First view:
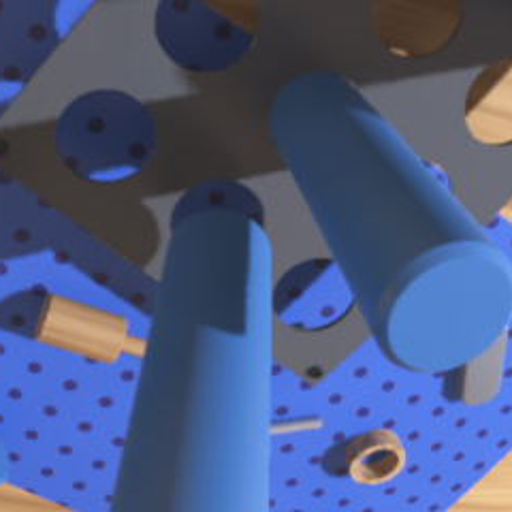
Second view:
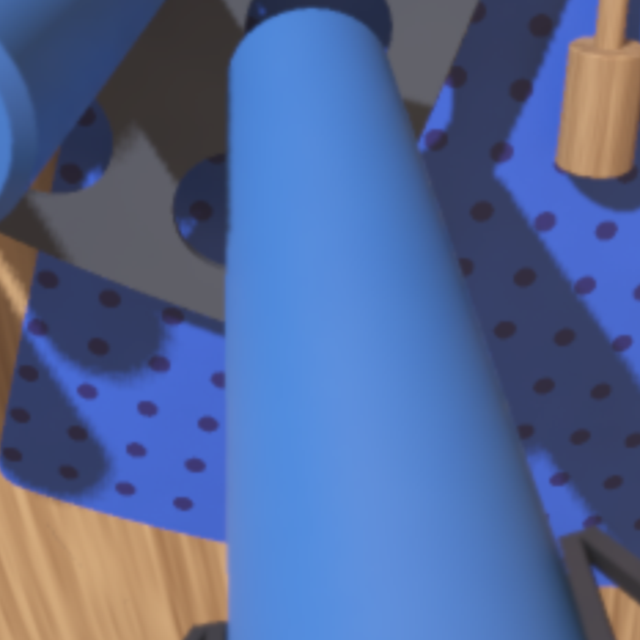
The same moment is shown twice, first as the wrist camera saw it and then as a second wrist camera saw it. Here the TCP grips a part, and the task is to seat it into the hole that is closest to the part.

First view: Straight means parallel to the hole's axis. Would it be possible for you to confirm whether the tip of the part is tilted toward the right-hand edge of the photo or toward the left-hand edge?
It is tilted toward the right-hand edge.
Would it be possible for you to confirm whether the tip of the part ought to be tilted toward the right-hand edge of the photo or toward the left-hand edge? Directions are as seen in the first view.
It ought to be tilted toward the left-hand edge.
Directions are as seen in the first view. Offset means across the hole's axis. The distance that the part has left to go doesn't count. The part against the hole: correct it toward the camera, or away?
away
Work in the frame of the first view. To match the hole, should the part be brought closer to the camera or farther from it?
Farther
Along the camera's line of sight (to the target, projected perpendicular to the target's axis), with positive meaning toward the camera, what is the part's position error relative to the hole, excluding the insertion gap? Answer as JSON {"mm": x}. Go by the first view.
{"mm": 2.8}
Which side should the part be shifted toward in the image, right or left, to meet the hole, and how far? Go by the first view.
Right, 1.6 mm
